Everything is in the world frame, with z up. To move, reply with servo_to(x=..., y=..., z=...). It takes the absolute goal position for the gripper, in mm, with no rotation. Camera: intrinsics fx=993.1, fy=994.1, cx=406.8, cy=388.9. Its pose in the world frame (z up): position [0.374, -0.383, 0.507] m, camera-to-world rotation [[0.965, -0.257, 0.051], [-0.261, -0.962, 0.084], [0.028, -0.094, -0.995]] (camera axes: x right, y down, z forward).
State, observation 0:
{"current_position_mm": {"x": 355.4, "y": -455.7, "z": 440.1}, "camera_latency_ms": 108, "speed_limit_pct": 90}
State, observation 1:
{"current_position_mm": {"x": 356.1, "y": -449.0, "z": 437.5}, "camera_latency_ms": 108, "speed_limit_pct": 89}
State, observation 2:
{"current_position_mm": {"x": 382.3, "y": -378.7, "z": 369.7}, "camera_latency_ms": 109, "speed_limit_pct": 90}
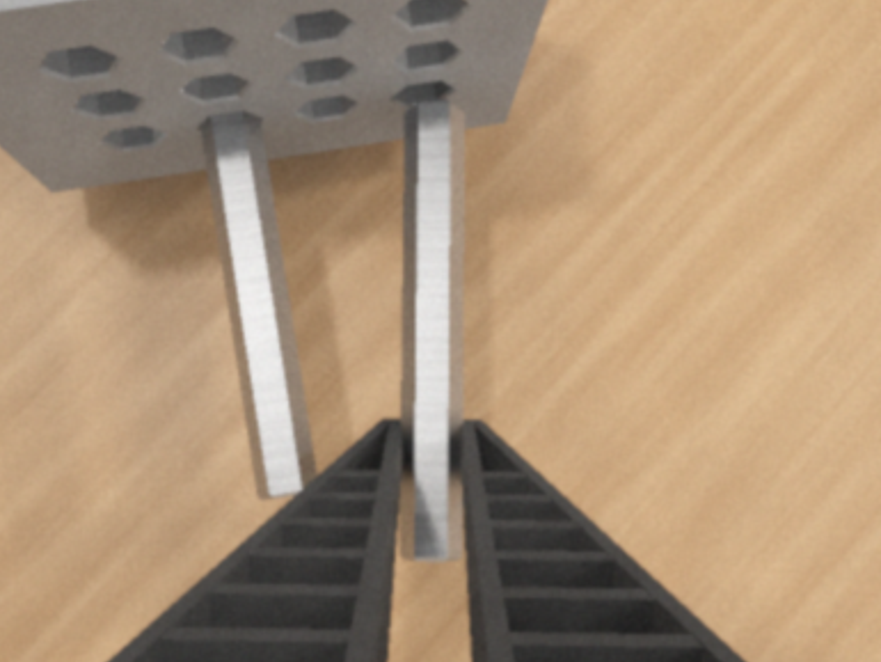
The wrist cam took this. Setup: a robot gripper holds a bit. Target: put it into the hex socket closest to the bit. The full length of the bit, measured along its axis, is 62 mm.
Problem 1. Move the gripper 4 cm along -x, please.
servo_to(x=342.3, y=-378.7, z=369.7)
